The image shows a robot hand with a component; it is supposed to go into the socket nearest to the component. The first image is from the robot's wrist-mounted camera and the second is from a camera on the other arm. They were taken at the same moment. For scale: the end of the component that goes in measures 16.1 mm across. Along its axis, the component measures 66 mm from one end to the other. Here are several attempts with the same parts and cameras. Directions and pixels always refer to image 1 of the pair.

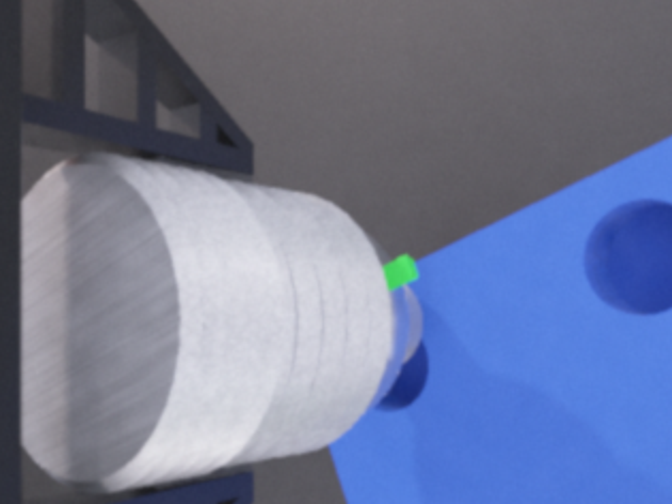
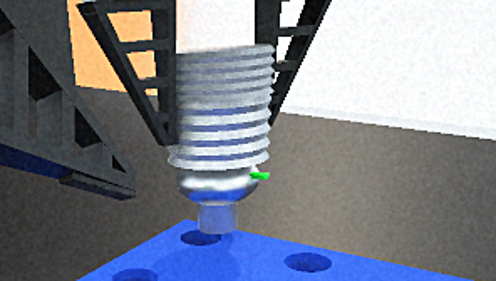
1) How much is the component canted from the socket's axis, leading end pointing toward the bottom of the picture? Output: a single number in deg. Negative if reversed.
1
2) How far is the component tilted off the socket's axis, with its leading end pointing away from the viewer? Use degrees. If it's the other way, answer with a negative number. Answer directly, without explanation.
-3
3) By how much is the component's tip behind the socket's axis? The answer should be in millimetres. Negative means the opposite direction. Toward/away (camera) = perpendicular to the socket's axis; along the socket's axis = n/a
-1.9
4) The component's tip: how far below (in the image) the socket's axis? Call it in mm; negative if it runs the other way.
-7.3
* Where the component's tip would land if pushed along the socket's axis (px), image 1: (392, 322)

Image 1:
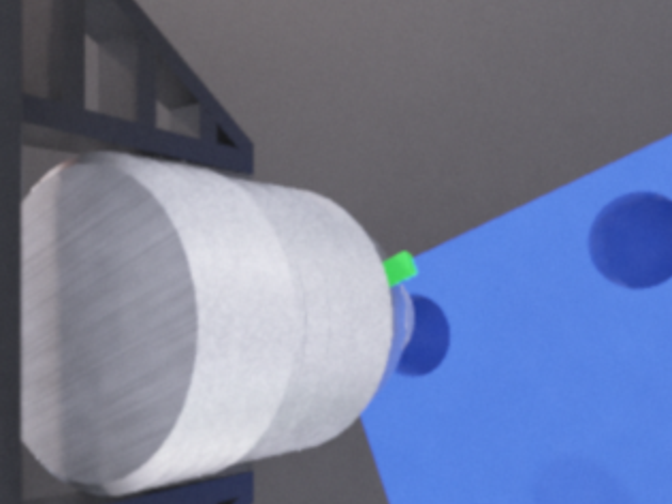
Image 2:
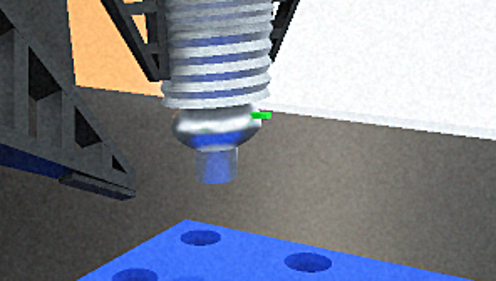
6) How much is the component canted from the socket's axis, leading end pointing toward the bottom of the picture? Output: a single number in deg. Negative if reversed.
-1
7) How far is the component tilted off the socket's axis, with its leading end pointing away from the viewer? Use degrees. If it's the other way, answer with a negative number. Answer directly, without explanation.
-2
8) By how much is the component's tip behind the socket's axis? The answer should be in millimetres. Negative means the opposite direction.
-5.3
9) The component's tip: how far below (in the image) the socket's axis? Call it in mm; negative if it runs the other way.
-3.5
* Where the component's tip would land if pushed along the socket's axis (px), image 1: (435, 318)

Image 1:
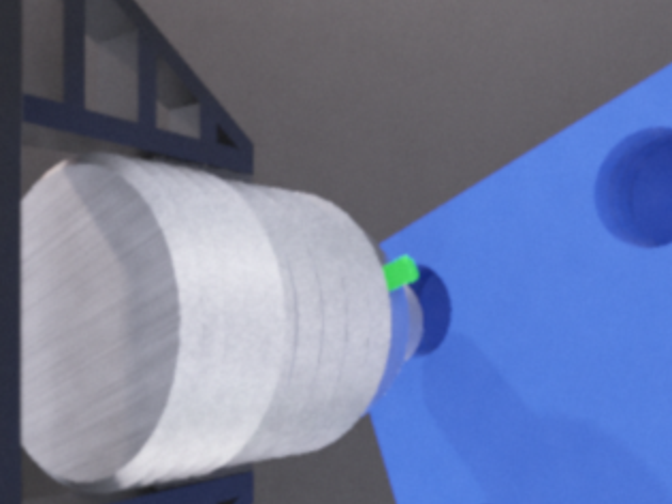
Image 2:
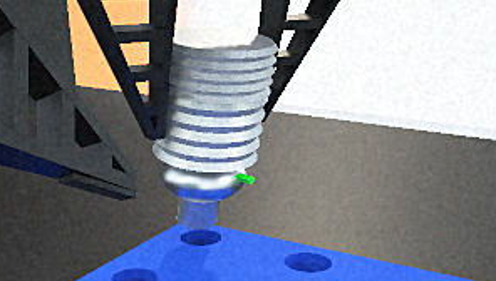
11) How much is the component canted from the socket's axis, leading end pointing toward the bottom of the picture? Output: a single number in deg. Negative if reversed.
1
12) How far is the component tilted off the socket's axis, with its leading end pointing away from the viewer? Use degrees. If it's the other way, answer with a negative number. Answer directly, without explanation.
8
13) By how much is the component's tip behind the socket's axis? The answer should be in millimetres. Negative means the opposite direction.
0.2
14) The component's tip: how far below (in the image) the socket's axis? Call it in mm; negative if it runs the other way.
2.0
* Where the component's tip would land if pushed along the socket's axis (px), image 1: (412, 321)

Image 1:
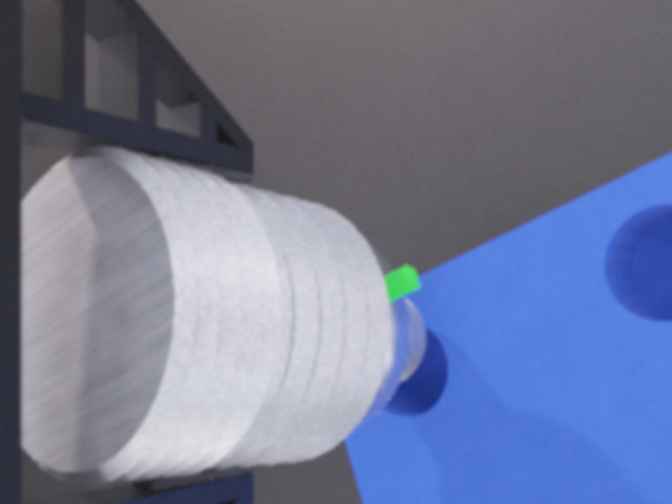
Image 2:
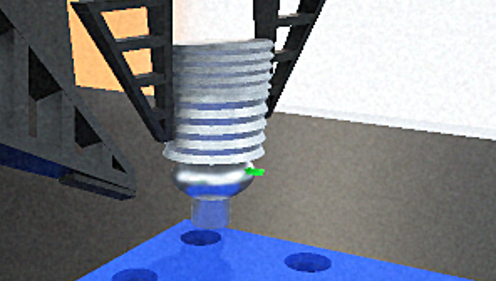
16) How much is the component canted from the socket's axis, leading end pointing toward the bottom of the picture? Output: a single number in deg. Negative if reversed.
2
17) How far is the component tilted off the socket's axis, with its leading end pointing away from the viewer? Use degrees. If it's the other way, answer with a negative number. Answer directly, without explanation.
-1
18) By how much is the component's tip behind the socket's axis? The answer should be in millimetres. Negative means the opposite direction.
0.4
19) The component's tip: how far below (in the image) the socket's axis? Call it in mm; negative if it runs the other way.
-5.3
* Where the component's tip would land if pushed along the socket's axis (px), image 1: (403, 339)

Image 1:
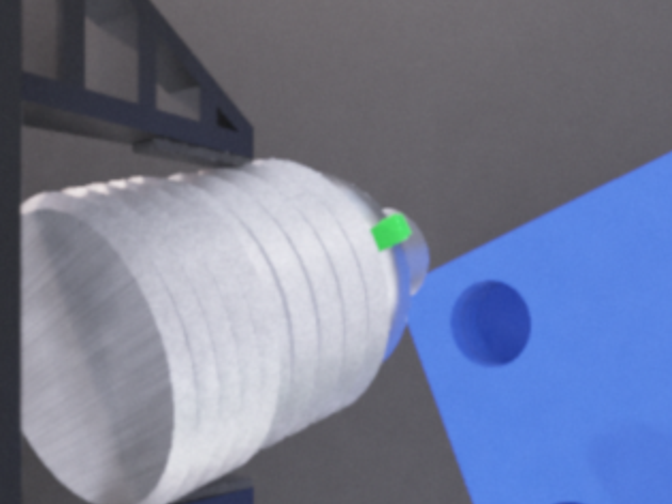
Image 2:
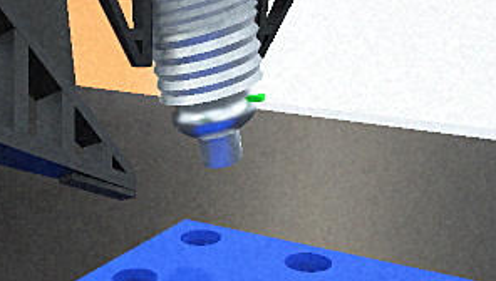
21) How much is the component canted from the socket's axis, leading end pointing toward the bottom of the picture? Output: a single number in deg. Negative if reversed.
-11
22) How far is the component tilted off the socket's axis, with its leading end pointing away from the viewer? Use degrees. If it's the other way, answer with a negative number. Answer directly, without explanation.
-3
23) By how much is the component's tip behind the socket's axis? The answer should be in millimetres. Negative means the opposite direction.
3.6
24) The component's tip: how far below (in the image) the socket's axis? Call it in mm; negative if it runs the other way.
-13.5
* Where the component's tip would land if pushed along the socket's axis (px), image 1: (470, 255)

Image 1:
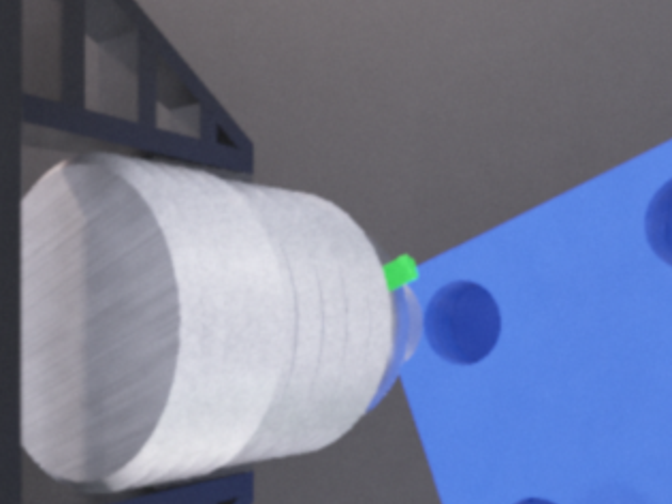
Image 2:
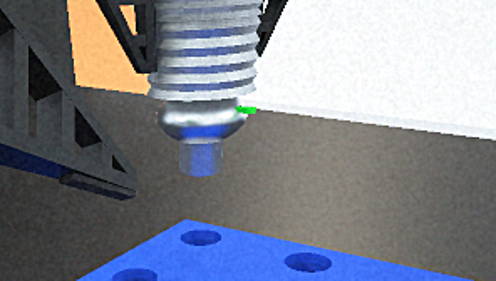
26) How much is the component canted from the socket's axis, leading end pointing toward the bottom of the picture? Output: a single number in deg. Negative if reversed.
0
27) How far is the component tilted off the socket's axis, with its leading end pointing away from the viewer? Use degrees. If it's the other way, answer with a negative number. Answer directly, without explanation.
0
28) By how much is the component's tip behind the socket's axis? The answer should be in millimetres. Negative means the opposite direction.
0.0
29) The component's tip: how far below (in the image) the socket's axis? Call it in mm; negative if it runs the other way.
0.0
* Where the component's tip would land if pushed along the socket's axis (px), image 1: (461, 322)
